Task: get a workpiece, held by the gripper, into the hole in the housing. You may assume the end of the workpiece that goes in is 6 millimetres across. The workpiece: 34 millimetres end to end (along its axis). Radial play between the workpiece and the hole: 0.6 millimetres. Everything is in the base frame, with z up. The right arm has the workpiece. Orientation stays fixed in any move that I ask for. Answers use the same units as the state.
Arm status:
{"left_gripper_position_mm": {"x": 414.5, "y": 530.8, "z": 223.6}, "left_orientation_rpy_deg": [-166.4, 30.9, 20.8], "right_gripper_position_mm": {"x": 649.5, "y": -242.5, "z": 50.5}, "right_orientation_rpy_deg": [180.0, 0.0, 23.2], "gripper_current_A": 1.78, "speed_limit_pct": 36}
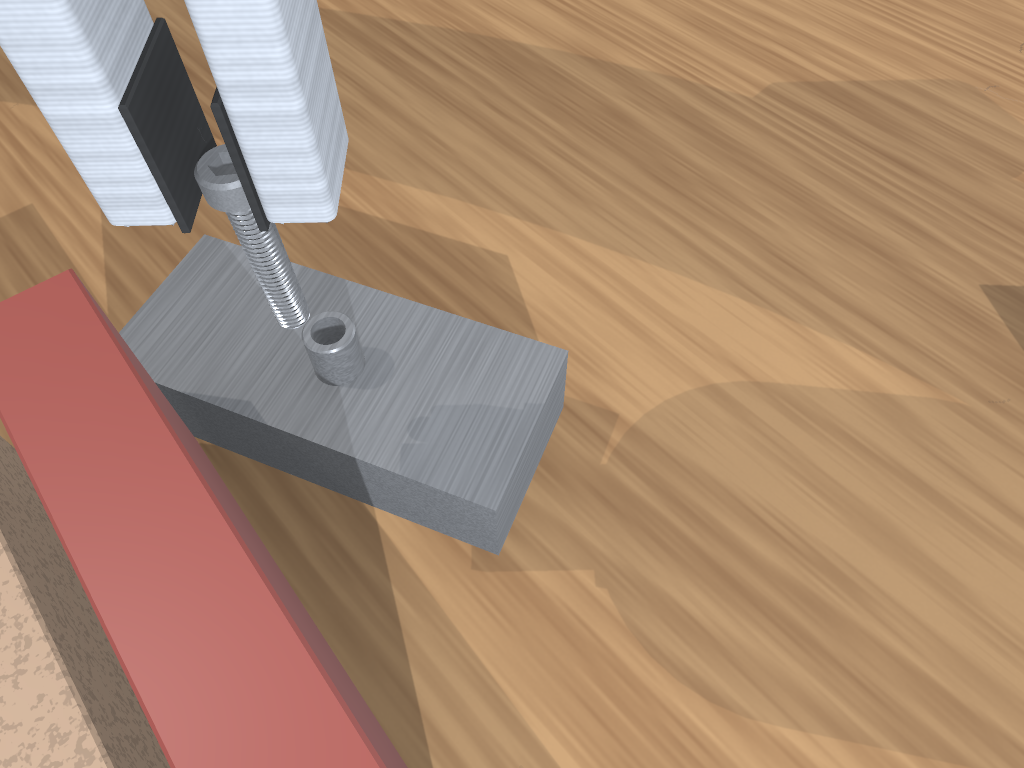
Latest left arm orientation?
[-166.4, 30.9, 20.8]

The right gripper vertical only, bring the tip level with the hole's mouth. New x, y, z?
{"x": 649.5, "y": -242.5, "z": 29.4}
